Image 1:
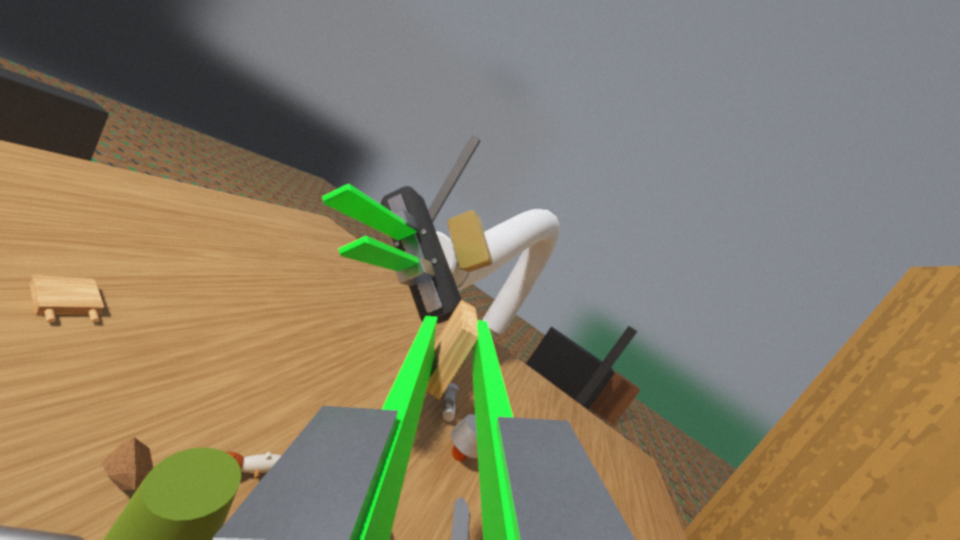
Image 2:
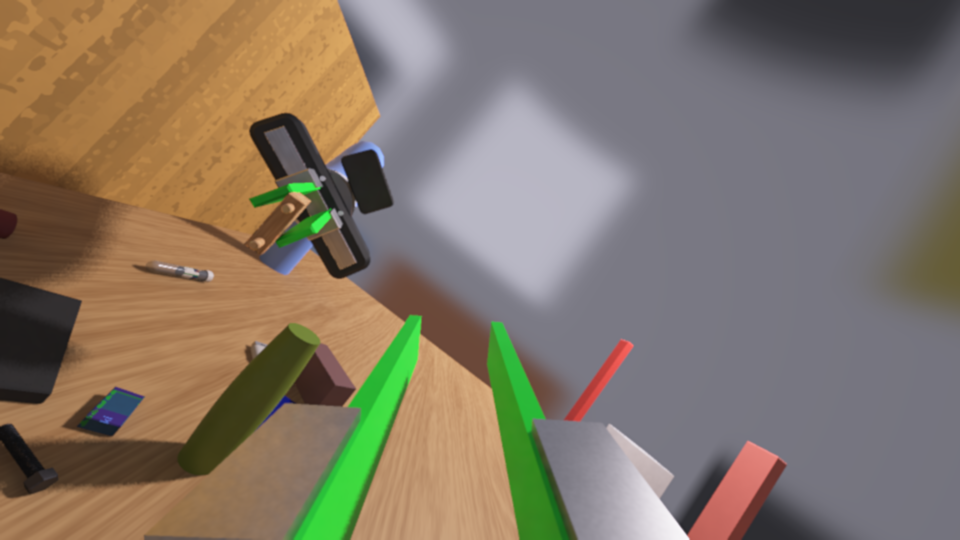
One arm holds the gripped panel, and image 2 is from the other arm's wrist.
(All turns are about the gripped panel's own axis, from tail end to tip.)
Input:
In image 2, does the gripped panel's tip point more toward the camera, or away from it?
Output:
Toward
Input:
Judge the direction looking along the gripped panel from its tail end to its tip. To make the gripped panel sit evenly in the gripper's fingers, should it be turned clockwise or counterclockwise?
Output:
Counterclockwise
